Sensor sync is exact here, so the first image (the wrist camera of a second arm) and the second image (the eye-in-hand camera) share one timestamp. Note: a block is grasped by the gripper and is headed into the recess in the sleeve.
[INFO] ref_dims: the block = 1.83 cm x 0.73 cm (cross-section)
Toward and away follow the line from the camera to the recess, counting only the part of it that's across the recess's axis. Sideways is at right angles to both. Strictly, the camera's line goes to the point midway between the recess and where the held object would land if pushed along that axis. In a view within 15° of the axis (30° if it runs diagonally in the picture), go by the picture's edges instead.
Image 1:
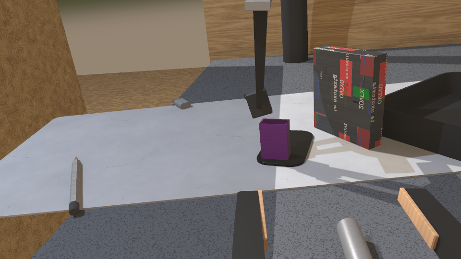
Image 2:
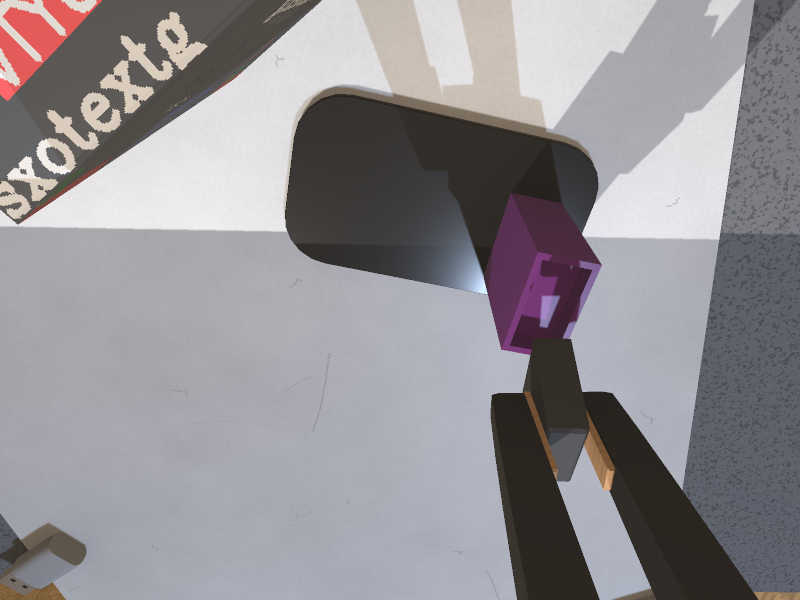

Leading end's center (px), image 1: (262, 114)
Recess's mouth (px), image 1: (274, 121)
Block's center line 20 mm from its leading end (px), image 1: (255, 94)
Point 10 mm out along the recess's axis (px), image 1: (273, 111)
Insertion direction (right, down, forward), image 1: [0.09, 0.92, 0.39]
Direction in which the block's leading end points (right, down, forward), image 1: [0.33, 0.90, 0.30]
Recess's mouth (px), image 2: (549, 309)
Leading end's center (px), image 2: (544, 364)
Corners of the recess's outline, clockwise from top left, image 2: (542, 259), (592, 269), (555, 354), (509, 345)
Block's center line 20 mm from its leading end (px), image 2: (558, 449)
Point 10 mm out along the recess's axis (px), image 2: (560, 335)
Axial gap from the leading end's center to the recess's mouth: 7 mm
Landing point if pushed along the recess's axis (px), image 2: (538, 347)
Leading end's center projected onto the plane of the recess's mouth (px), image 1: (263, 121)
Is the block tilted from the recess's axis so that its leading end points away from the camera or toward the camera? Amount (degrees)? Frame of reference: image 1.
Toward, 4°
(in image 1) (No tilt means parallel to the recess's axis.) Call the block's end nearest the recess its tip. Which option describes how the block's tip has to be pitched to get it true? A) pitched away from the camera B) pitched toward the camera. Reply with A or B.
A
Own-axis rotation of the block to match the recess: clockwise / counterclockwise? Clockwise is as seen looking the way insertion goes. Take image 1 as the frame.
Clockwise
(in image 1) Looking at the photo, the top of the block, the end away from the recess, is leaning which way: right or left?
left
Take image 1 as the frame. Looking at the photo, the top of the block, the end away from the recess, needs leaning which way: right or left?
right
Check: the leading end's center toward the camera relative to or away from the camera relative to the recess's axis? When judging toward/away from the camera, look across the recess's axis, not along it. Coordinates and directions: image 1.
Away
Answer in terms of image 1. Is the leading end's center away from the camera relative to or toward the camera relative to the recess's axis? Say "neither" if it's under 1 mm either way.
Away
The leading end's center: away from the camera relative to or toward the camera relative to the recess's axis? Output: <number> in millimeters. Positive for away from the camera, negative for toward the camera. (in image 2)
+9
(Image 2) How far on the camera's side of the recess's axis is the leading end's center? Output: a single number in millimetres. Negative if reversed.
-9
